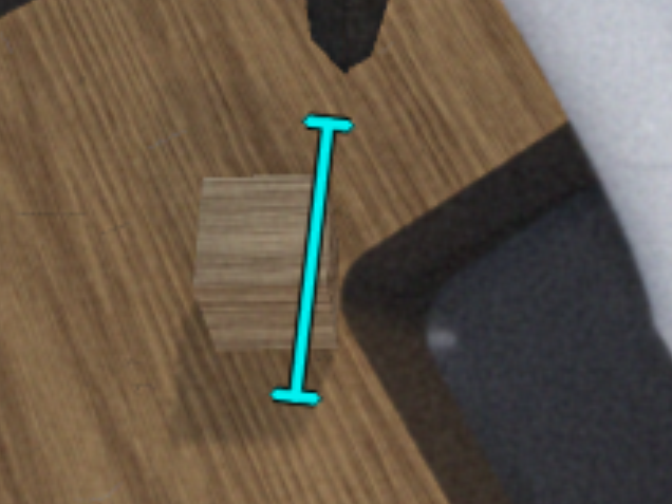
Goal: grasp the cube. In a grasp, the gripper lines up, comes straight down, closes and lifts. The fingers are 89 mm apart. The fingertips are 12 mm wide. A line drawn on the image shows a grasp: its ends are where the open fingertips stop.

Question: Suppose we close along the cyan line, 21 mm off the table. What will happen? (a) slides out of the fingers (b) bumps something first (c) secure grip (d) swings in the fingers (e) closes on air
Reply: c
